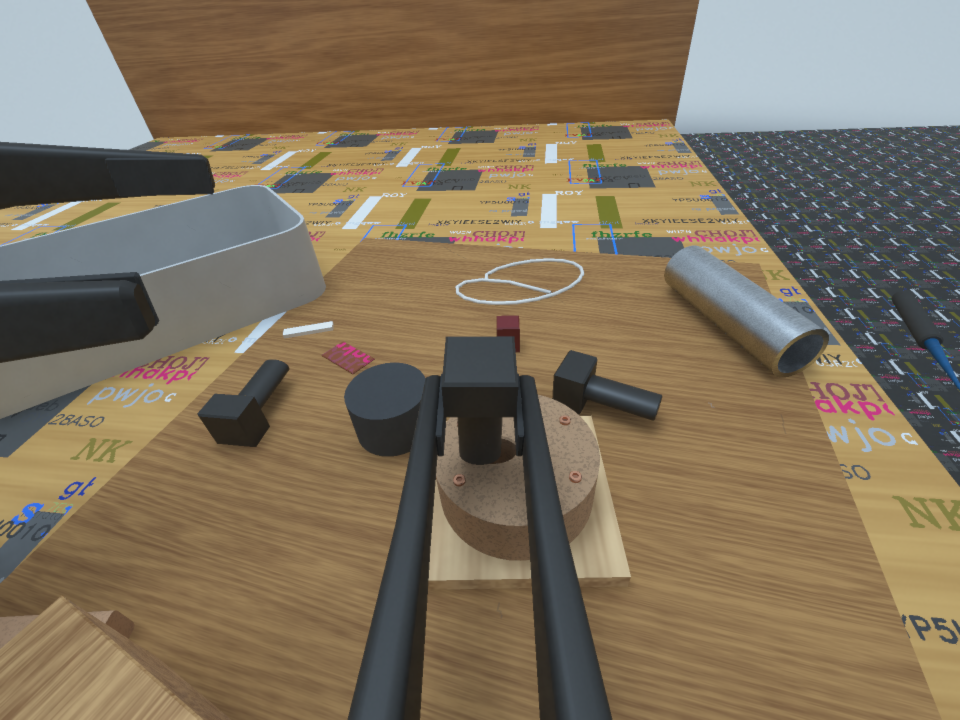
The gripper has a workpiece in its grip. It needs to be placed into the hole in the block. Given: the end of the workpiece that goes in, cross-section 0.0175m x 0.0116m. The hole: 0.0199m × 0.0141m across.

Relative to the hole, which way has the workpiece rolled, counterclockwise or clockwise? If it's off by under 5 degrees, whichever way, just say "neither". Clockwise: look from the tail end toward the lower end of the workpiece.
neither
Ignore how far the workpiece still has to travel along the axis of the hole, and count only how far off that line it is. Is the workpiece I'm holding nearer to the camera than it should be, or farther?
It's nearer than it should be.
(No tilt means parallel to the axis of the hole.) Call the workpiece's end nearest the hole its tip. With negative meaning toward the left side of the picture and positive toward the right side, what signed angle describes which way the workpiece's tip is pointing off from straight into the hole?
-3.3°
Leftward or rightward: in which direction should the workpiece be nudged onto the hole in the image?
Rightward
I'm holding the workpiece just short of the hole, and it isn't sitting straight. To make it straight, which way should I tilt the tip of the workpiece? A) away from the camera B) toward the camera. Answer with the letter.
B
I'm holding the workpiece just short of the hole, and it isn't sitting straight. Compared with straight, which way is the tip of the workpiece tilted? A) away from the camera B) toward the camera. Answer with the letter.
A
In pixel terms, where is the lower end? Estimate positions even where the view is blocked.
(480, 453)
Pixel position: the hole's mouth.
(494, 449)
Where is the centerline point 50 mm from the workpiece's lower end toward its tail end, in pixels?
(480, 369)
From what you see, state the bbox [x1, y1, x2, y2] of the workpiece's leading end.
[460, 443, 499, 464]
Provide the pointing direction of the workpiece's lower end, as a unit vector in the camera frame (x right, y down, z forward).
[0.00, 0.72, 0.69]
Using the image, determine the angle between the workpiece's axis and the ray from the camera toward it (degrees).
34.5 degrees
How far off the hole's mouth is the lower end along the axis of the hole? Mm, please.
3.4 mm
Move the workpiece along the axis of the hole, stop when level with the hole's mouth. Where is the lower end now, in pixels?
(480, 458)
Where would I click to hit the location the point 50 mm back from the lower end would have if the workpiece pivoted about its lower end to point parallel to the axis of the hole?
(471, 363)
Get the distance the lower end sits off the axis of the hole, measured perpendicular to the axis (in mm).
7.6 mm
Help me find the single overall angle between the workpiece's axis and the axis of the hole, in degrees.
5.1 degrees
